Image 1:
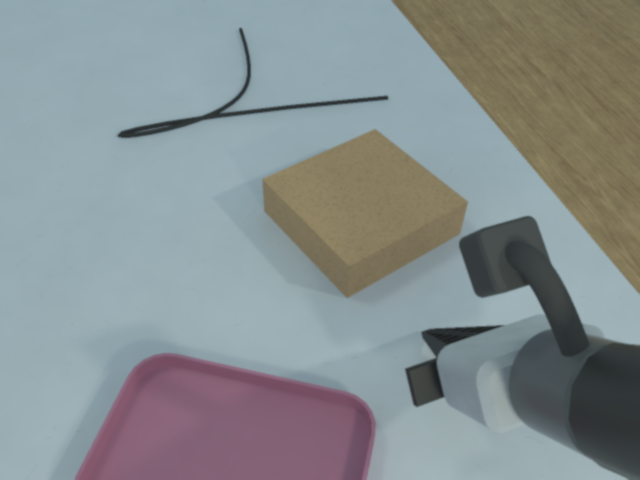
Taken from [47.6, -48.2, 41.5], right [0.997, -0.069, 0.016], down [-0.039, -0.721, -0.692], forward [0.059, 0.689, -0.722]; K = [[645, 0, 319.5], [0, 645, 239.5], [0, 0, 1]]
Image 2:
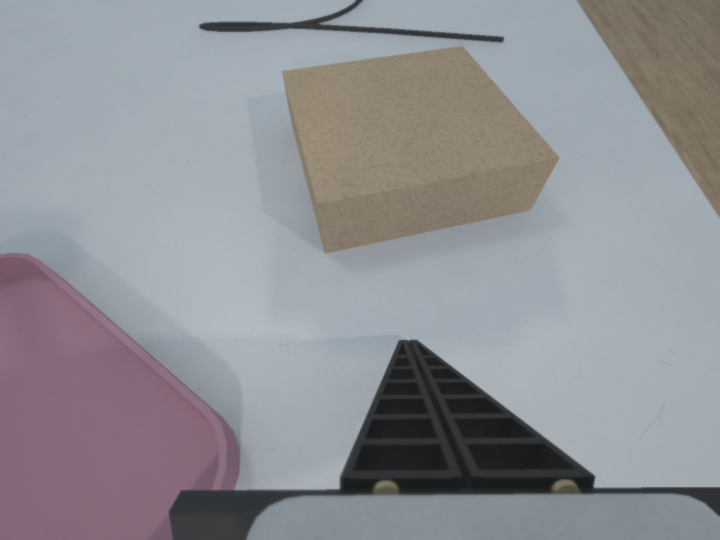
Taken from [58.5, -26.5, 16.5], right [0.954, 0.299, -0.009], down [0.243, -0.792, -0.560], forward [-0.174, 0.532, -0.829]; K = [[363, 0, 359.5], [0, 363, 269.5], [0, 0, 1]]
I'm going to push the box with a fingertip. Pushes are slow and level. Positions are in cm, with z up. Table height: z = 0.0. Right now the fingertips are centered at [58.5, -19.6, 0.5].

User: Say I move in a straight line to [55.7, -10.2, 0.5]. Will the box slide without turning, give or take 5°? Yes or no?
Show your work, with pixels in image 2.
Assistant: The push goes from [407, 344] to [398, 194].
In image 2, it goes mostly up.
The center of mass is at [401, 137]. Projected to the push's height, it's at [399, 156].
The push's line passes through the center of mass.
Pushing up, through the center of mass, slides it with almost no turn.
Answer: Yes

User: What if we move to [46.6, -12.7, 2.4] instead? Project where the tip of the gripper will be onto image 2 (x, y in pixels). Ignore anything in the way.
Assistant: [238, 169]

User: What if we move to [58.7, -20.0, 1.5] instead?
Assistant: [411, 345]
